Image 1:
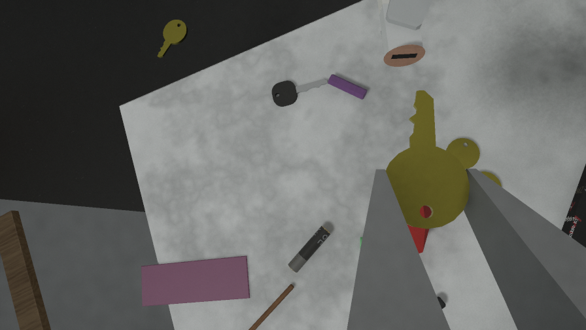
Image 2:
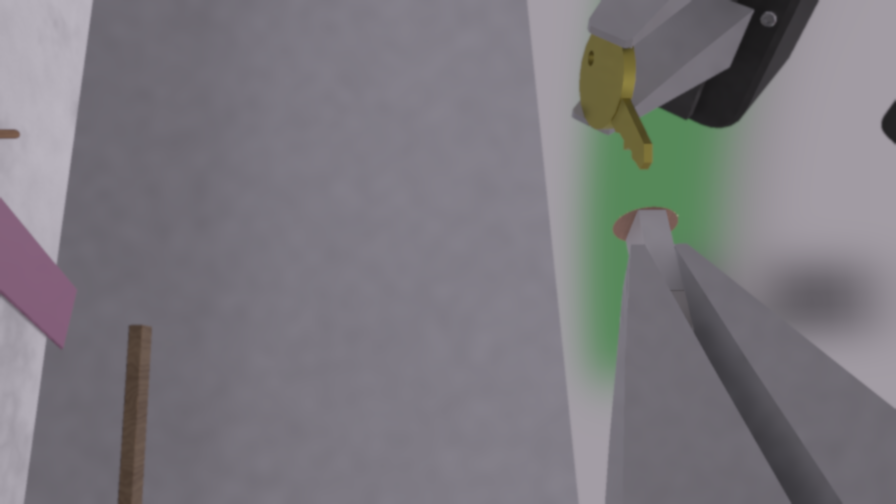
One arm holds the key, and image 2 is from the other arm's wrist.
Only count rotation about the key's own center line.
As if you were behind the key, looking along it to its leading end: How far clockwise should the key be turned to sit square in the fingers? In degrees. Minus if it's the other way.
9
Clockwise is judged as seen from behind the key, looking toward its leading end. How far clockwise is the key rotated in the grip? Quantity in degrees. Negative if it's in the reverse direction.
-9
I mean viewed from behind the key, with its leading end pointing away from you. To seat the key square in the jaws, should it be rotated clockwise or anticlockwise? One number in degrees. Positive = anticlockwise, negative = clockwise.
-9
